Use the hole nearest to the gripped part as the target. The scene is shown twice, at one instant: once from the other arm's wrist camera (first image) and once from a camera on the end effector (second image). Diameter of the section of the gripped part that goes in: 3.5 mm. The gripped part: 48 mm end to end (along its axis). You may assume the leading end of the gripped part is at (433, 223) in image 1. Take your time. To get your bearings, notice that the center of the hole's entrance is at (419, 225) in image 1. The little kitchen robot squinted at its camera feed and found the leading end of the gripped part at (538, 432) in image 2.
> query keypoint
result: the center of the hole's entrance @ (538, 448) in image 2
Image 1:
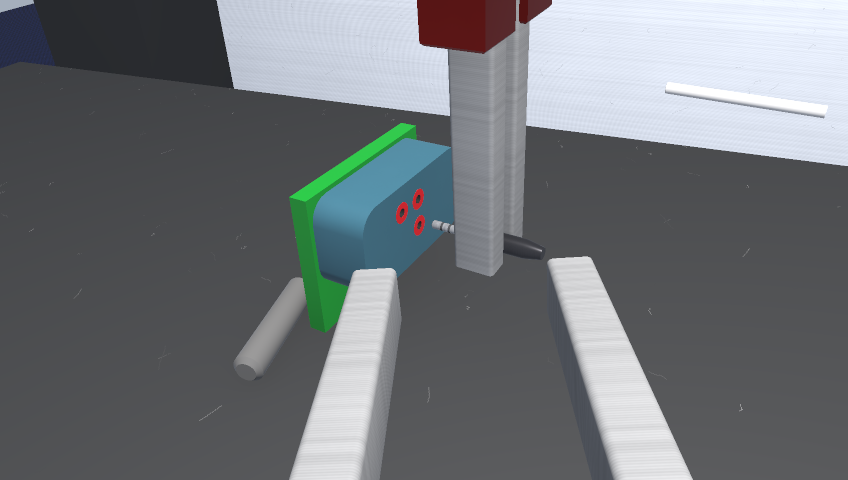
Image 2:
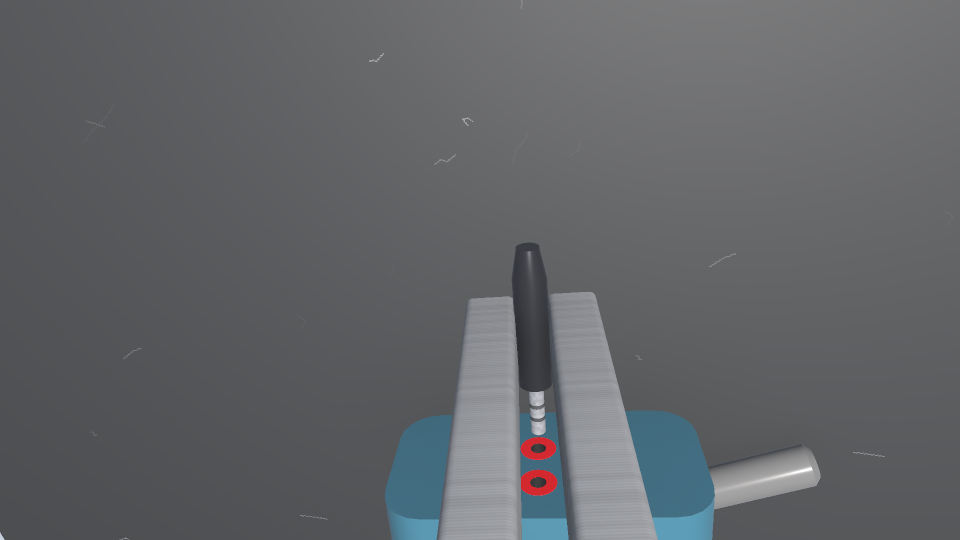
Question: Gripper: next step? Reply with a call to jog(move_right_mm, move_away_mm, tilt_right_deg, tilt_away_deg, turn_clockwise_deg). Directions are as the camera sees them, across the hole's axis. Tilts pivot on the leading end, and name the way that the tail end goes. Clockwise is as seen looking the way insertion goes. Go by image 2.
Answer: jog(-0.3, 2.9, 0, 0, 0)
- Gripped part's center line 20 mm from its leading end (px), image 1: (476, 235)
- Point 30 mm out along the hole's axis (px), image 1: (483, 243)
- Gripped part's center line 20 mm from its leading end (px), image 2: (534, 360)
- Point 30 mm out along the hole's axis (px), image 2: (531, 342)
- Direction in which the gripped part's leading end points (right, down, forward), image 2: [0.08, 0.91, 0.40]
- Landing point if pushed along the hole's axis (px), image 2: (540, 455)
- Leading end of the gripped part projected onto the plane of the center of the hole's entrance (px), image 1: (418, 220)
